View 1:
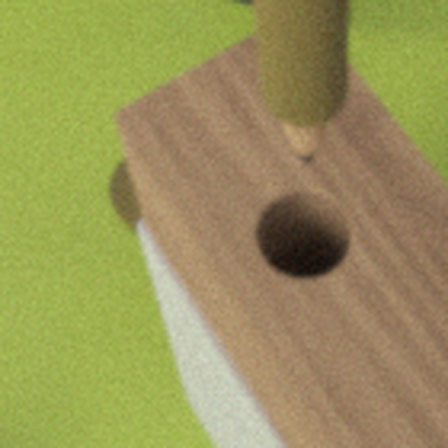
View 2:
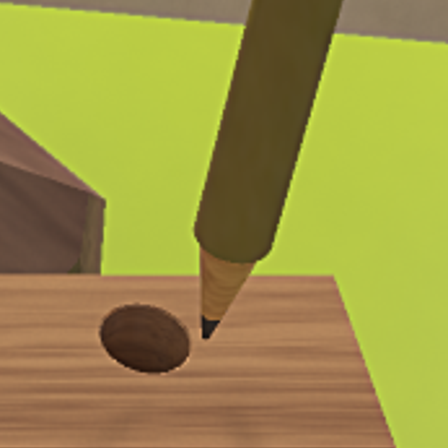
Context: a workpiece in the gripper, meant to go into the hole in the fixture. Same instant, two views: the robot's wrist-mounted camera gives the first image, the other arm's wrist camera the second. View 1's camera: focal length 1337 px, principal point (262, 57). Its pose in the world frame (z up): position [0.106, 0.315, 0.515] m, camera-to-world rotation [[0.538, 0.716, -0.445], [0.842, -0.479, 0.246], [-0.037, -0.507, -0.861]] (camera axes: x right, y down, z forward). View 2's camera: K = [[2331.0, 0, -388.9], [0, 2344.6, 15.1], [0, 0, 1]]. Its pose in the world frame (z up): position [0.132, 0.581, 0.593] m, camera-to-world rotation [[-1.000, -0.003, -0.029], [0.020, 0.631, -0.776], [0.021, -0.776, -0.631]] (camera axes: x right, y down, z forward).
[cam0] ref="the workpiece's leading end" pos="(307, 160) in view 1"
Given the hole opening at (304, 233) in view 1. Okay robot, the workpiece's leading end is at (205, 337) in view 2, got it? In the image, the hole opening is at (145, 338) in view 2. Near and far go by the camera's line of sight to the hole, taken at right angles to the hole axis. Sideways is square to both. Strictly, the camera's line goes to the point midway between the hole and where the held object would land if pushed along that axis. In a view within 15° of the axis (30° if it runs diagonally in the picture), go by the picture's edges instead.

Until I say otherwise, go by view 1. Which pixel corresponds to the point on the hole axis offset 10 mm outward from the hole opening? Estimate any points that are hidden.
(304, 202)
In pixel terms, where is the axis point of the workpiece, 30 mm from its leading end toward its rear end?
(303, 44)
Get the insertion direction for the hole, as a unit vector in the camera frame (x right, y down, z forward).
[0.04, 0.51, 0.86]
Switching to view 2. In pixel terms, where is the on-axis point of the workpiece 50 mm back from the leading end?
(280, 62)
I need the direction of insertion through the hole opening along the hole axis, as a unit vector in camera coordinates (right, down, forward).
[-0.02, 0.78, 0.63]
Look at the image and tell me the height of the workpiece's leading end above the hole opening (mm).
5.4 mm
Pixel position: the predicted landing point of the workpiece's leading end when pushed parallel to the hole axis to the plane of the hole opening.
(198, 363)
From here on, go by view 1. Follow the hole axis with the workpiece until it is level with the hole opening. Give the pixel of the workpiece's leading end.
(307, 178)
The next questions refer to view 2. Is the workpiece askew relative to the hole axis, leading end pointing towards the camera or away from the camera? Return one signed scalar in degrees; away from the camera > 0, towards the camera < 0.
0
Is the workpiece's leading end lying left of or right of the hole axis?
Right
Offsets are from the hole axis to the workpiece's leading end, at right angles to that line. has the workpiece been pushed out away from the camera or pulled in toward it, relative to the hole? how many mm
pulled in toward the camera, 2.0 mm
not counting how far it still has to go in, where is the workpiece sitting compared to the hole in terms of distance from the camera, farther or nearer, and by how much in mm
nearer, 2.0 mm
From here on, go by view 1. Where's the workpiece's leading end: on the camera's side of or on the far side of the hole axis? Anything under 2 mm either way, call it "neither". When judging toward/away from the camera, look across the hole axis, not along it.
Far side
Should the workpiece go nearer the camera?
Yes
